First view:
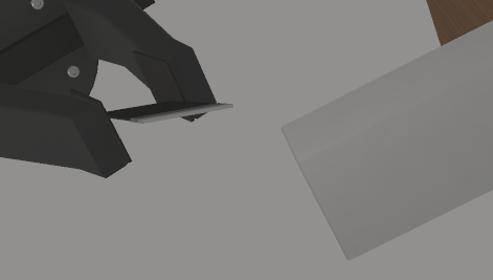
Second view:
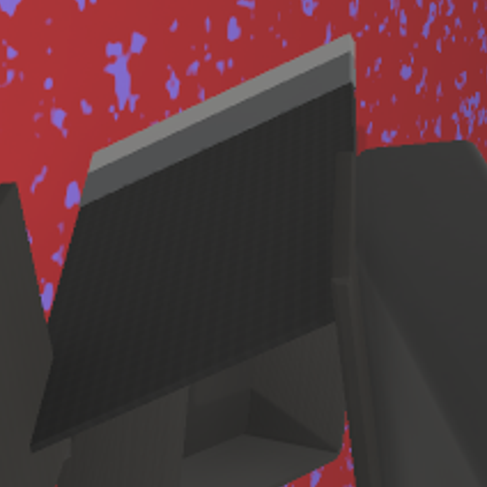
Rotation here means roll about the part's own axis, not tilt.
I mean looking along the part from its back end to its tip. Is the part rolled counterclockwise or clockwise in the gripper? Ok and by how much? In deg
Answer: Counterclockwise, 22°
